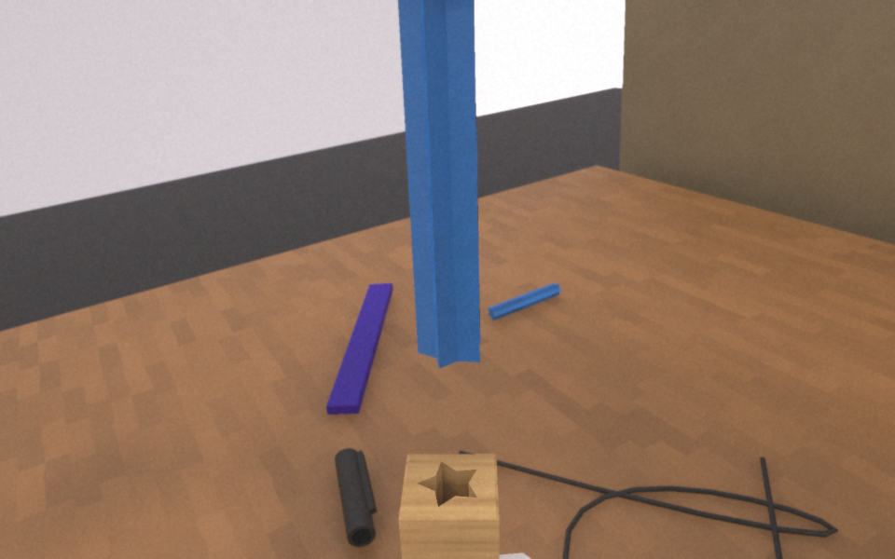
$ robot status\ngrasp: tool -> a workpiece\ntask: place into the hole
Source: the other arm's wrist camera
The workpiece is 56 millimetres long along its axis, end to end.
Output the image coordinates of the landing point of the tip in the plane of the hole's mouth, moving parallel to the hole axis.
(457, 478)

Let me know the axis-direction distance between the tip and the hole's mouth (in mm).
22.7

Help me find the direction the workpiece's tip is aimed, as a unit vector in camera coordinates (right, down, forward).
[0.03, 0.93, 0.36]

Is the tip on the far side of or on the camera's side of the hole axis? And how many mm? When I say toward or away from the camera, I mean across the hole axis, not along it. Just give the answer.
1.0 mm to the far side

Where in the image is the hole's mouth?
(450, 483)

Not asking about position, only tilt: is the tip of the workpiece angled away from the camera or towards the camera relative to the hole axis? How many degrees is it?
4.5 deg towards

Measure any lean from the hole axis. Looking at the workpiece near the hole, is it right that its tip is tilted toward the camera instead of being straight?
Yes

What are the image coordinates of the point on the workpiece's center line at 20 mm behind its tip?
(447, 213)

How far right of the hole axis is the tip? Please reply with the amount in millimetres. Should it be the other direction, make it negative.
1.1

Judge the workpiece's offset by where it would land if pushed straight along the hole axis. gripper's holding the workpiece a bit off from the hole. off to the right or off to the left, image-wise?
to the right

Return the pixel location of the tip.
(452, 352)
